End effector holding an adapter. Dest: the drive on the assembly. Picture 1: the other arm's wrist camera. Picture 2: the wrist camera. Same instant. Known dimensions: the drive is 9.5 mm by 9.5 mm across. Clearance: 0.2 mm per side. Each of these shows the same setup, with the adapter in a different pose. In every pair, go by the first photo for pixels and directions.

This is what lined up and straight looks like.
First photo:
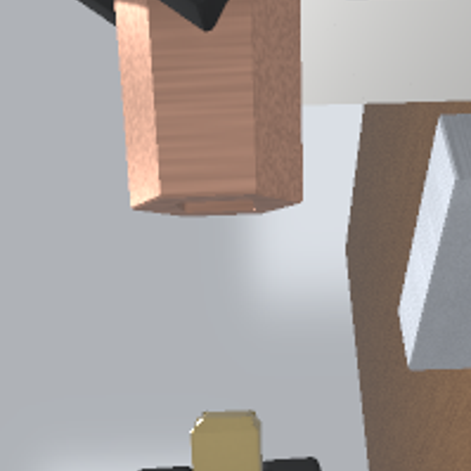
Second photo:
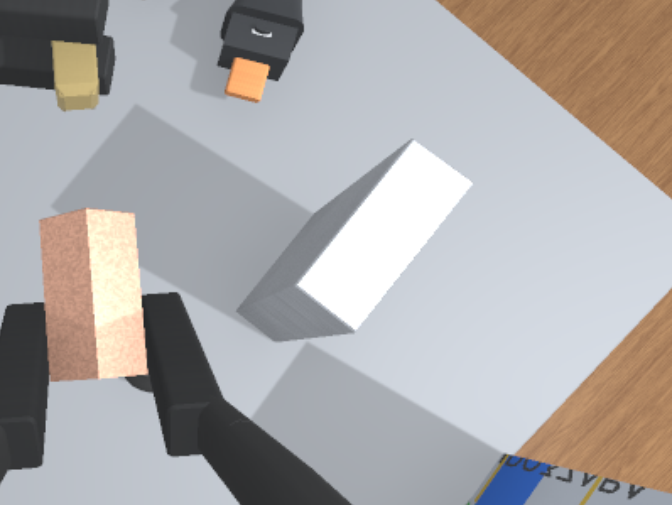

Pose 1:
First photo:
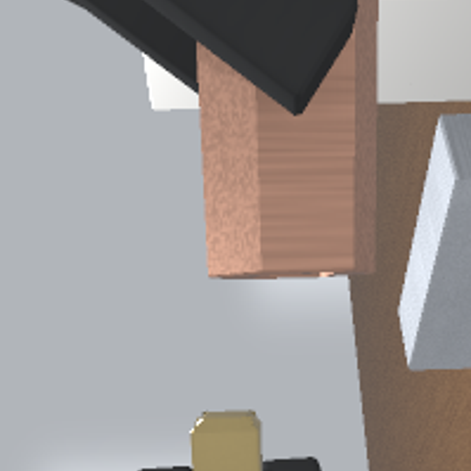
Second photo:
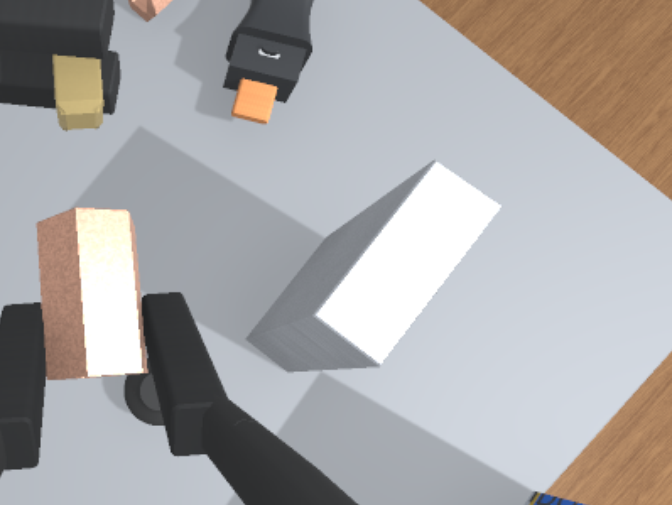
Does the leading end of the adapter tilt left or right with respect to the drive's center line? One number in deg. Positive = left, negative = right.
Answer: 0

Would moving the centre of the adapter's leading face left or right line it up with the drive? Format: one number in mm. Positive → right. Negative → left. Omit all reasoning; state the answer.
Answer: -9.9

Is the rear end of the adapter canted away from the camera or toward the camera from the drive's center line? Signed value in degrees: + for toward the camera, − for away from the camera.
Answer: 0

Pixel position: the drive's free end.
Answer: x=226, y=414

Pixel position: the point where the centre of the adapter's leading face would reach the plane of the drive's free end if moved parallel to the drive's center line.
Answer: x=295, y=412

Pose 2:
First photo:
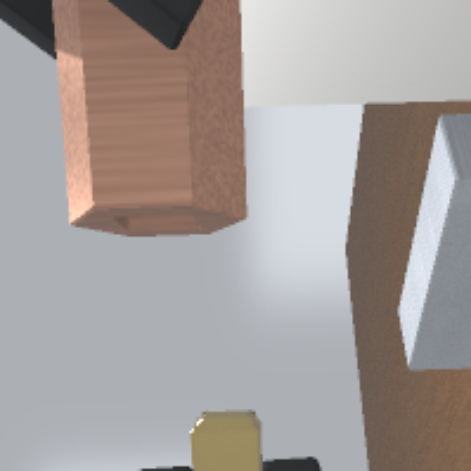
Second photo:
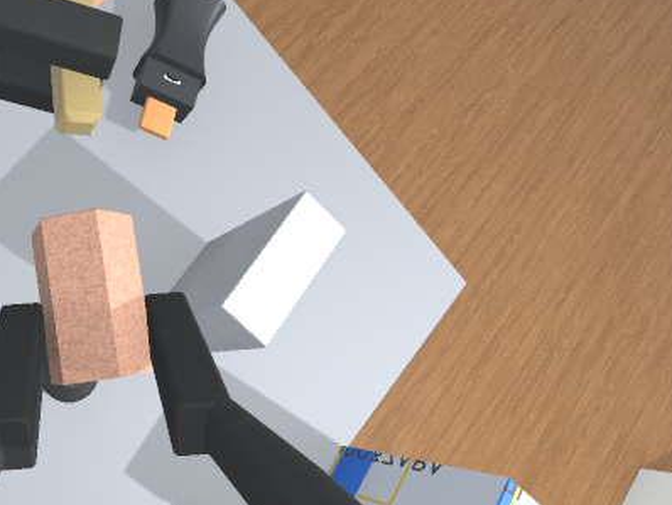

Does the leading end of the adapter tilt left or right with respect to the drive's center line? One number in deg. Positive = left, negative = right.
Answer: 1

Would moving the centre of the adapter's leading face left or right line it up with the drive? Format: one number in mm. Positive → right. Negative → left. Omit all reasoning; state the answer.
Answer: 7.7

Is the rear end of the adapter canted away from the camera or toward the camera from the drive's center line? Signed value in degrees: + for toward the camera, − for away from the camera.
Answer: -4

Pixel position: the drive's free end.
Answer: x=226, y=414

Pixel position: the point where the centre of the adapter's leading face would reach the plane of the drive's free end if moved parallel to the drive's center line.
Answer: x=171, y=419
